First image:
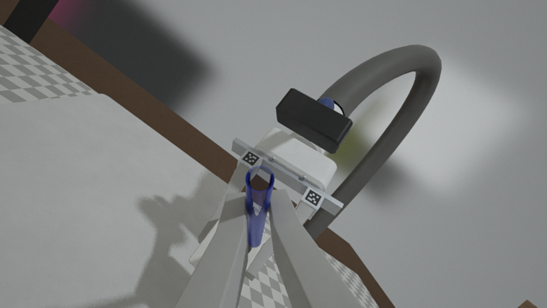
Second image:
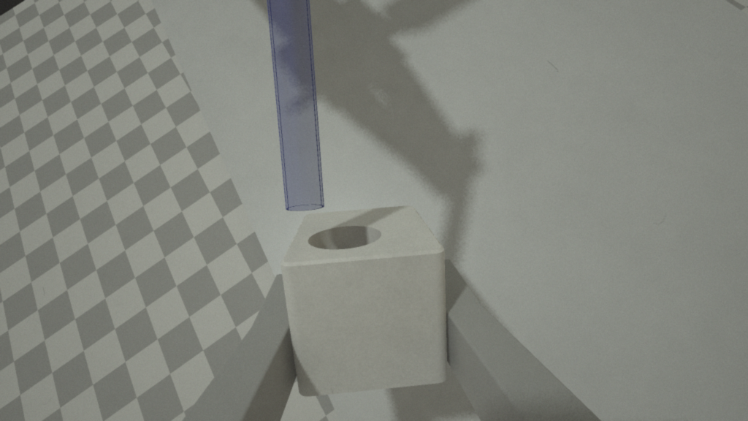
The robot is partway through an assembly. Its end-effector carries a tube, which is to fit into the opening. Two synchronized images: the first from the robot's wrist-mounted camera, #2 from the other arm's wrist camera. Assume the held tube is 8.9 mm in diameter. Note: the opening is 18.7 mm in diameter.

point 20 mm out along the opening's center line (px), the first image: [240, 236]
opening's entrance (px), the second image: [344, 236]

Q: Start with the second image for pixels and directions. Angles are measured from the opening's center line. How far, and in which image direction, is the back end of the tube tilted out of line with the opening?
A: 2° to the right

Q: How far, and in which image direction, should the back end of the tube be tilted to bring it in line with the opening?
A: 2° to the left

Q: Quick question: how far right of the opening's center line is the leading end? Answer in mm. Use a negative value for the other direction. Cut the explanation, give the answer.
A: -8.8

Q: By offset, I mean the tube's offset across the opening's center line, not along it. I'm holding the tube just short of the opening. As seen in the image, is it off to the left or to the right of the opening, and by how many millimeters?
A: To the left, 8.8 mm
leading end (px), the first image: [254, 240]
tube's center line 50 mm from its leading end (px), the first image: [256, 223]
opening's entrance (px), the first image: [239, 242]
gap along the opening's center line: 9.5 mm
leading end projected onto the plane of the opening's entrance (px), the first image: [253, 243]
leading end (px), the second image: [305, 207]
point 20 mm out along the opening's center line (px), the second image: [337, 157]
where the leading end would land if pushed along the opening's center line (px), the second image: [309, 245]

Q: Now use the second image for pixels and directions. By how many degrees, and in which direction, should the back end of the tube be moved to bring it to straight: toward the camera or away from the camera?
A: 4°, toward the camera

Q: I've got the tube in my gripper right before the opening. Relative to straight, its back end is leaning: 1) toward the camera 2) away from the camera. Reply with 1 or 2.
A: 2

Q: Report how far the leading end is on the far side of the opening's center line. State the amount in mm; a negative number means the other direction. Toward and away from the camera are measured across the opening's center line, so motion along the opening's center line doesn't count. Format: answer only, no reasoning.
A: -4.1
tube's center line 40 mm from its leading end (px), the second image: [290, 23]
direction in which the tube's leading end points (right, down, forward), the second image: [0.05, 0.98, 0.18]
